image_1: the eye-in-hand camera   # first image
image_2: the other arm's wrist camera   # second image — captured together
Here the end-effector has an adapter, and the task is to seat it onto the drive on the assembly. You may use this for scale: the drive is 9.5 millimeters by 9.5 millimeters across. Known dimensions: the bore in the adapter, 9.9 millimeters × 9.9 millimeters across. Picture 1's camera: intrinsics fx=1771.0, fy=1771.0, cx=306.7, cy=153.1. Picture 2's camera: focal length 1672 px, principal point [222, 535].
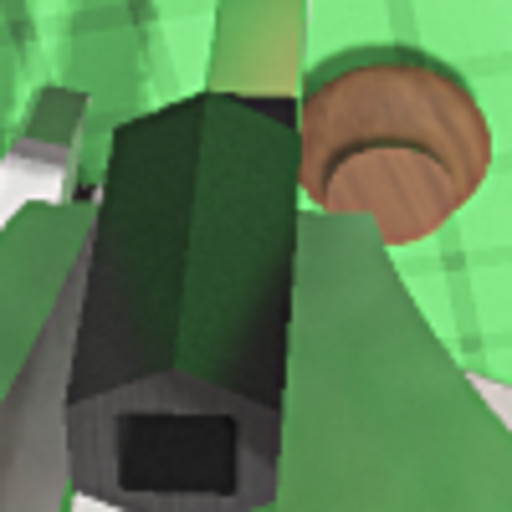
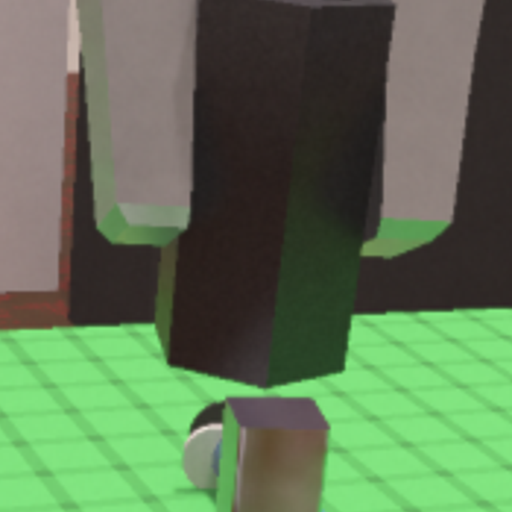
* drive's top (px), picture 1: [251, 133]
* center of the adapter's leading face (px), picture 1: [208, 170]
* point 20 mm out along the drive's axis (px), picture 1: [236, 266]
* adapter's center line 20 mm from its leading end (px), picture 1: [192, 319]
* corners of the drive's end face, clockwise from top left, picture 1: [202, 91], [300, 96], [297, 173], [203, 168]
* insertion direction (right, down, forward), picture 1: [0.04, -0.61, 0.79]
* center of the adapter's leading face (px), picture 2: [247, 351]
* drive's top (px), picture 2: [277, 412]
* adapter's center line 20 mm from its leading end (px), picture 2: [270, 153]
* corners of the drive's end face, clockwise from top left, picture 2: [224, 395], [313, 397], [332, 429], [239, 427]
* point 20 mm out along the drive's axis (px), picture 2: [296, 218]
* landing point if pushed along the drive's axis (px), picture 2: [242, 411]
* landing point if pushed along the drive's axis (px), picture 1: [214, 130]

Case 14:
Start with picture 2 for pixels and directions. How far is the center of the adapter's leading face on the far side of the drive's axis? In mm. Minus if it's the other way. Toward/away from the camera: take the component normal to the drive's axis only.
-0.7

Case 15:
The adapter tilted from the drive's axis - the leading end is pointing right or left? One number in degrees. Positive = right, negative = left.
-1

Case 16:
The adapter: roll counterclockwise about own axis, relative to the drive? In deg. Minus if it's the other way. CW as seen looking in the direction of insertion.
0

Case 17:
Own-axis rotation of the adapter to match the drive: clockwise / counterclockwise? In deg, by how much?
0°

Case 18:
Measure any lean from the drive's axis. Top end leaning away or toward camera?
toward

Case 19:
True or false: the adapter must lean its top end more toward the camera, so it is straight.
False
